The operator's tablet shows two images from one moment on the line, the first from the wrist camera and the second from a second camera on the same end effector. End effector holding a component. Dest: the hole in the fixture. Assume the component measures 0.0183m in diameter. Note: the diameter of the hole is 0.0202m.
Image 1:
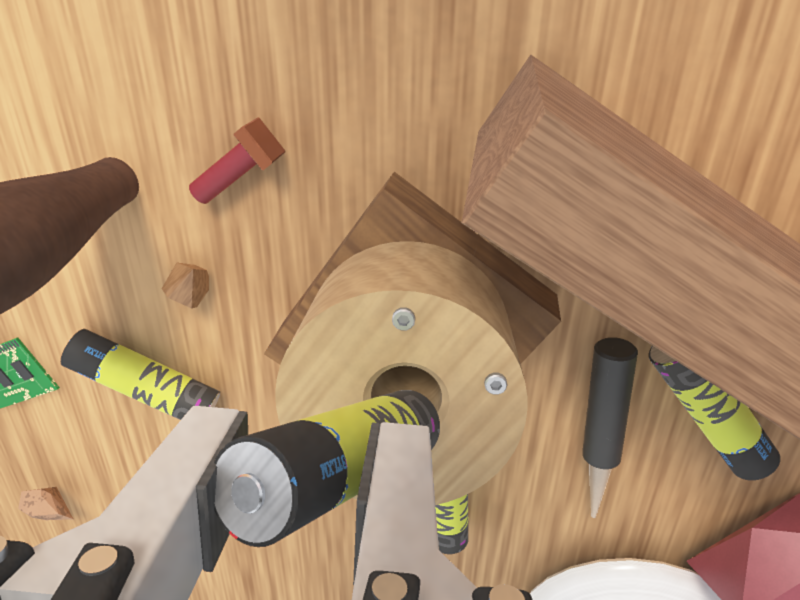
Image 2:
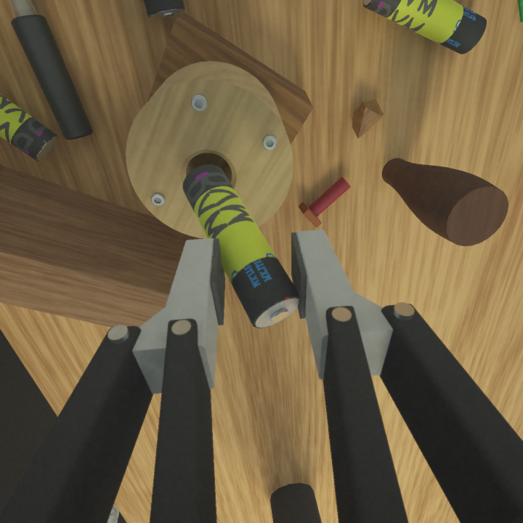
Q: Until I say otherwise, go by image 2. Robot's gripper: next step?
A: Tilt the component's back end 28° left and 13° closer to the camera, pivoting on its tip. Move the component 1.7 mm right and 1.3 mm farther from the camera. Then slide it straight in.
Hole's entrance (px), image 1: (406, 401)
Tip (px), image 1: (408, 423)
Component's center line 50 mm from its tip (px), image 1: (302, 469)
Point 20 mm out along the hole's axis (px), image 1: (401, 443)
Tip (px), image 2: (203, 182)
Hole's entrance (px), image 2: (208, 177)
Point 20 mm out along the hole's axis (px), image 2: (205, 198)
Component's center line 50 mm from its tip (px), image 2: (257, 276)
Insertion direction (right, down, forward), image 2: [-0.06, -0.62, 0.79]
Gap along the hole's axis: 8.4 mm
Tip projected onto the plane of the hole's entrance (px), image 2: (205, 173)
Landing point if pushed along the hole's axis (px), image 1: (410, 406)
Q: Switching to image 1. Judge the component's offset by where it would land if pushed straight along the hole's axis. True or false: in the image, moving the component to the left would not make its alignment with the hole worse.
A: True
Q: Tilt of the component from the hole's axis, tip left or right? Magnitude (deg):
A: Right, 23°
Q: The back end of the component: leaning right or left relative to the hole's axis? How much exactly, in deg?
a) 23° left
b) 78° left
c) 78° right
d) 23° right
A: a
